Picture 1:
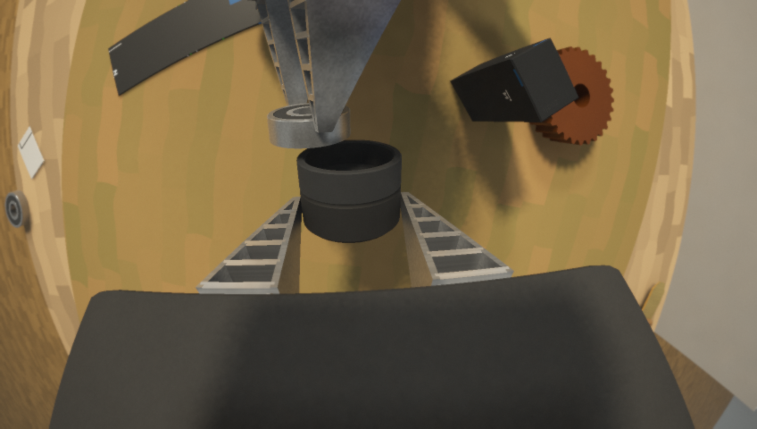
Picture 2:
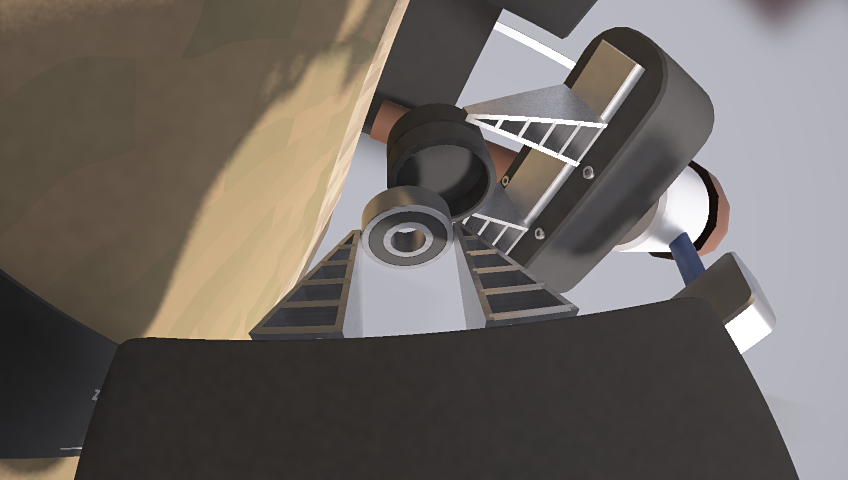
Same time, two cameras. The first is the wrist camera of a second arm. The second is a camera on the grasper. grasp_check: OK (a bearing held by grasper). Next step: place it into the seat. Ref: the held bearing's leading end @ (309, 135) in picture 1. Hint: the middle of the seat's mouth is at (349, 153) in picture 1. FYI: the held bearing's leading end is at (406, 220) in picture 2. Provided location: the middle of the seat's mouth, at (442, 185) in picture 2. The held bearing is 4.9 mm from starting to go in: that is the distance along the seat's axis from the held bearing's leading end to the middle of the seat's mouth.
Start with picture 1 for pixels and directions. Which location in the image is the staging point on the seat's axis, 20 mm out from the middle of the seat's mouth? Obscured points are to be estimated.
(347, 92)
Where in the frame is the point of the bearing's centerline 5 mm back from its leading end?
(308, 121)
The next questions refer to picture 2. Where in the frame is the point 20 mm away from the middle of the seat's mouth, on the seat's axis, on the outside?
(451, 231)
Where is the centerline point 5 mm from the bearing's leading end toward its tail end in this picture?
(407, 231)
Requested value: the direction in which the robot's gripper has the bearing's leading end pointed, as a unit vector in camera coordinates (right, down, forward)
[-0.11, -0.72, 0.69]
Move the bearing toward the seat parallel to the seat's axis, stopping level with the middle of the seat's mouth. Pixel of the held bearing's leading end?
(405, 209)
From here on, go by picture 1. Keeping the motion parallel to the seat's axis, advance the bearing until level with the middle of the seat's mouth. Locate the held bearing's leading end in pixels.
(310, 149)
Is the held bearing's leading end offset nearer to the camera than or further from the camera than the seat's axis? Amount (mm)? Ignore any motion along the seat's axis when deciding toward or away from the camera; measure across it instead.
further, 8.1 mm
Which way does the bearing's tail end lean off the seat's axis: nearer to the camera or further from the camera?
nearer
